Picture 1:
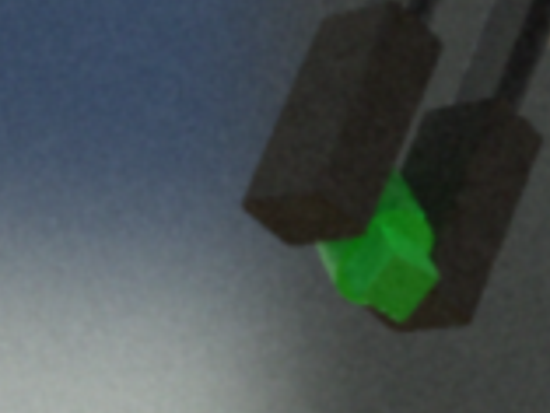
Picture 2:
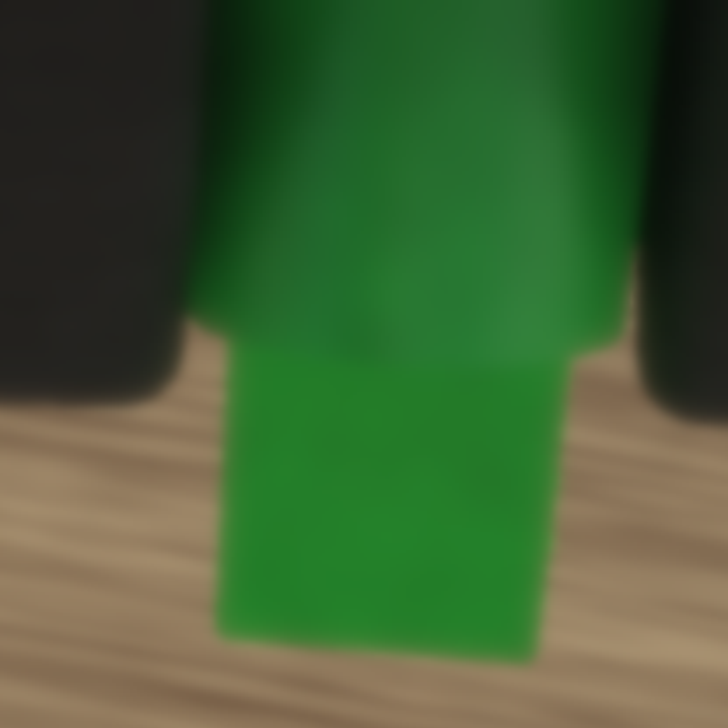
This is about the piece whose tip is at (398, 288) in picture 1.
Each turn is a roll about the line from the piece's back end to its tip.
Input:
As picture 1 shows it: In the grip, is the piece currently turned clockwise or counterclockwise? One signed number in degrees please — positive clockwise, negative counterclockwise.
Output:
-9
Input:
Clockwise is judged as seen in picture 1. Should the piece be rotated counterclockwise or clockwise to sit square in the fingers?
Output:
Clockwise
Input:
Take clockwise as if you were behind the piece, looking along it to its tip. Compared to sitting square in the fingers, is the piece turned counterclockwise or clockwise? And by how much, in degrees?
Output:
9° clockwise
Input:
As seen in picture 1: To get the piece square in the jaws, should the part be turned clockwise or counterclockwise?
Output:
Clockwise
